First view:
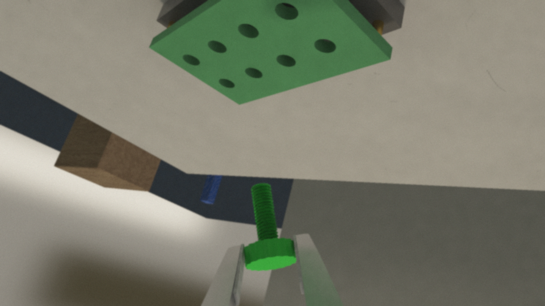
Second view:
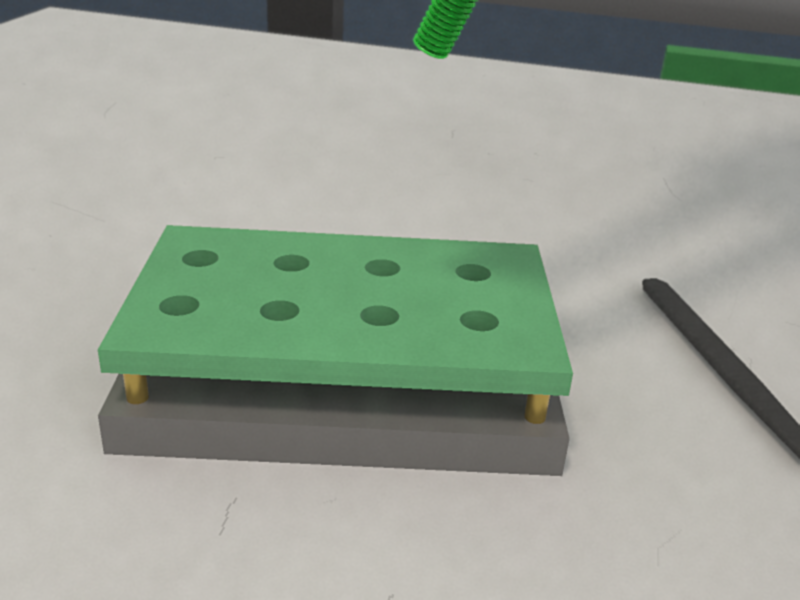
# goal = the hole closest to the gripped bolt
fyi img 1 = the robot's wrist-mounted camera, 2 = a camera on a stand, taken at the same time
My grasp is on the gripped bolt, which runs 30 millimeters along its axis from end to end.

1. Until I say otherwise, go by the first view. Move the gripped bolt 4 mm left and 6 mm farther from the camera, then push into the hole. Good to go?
No. Tilt the gripped bolt's rear end 21° left and 12° farther from the camera, pivoting on its leading end. Then make that move, and push it straight in.
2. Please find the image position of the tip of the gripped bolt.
[260, 187]
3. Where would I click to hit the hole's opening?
[286, 60]
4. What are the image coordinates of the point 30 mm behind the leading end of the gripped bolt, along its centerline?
[271, 262]
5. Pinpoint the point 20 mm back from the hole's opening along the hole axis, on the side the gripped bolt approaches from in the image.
[275, 97]
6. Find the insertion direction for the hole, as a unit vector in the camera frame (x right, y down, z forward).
[0.25, -0.91, 0.34]
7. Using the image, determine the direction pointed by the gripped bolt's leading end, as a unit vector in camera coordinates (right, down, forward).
[-0.14, -0.86, 0.48]
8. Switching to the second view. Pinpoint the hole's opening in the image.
[379, 315]
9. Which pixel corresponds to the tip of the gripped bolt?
[430, 48]
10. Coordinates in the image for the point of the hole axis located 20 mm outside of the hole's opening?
[383, 240]
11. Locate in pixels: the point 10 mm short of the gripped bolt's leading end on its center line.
[452, 4]
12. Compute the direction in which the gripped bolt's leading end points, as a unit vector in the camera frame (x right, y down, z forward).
[-0.42, 0.68, 0.60]
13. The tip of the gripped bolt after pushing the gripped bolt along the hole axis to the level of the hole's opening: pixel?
[411, 315]
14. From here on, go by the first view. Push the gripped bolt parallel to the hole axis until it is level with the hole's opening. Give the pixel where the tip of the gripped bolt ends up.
[296, 55]
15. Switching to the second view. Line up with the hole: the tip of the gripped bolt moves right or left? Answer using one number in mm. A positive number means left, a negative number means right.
8
